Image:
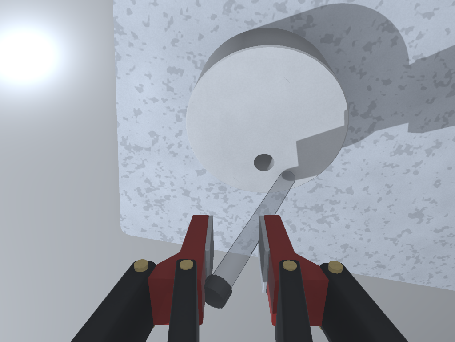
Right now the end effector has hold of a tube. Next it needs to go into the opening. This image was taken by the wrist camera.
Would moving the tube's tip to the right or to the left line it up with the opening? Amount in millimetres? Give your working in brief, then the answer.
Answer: Tip at (288,176), opening at (264,162)
Gap along the axis ≈ 1.8 mm
Pushed straight in, it lands at (288,175)
Its miss has a component of 22.7 px to the right
Scale that way ≈ 1.79 px/mm
Offset = 22.7 / 1.79 = 12.7 mm
Answer: left, 12.7 mm
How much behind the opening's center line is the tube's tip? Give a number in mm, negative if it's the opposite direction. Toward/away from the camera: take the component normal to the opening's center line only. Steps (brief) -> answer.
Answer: Tip at (288,176), opening at (264,162)
Gap along the axis ≈ 1.8 mm
Pushed straight in, it lands at (288,175)
Its miss has a component of 14.7 px away from the viewer
Scale that way ≈ 1.47 px/mm
Offset = 14.7 / 1.47 = 10.0 mm
Answer: +10.0
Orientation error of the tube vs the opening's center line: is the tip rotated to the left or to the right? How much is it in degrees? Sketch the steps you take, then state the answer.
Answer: Tip at (288,176)
50 mm back along its center line: (251,234)
If it were straight, that would be at (297,243)
The difference has a component of 45.1 px to the left
At about 2.27 px/mm, that's 45.1 / 2.27 = 19.9 mm
Its back end leans asin(19.9 / 50) = 23° that way, so its tip points to the right
Answer: right, 23°
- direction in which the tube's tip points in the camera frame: [0.47, -0.50, 0.73]
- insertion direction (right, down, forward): [0.07, -0.56, 0.82]
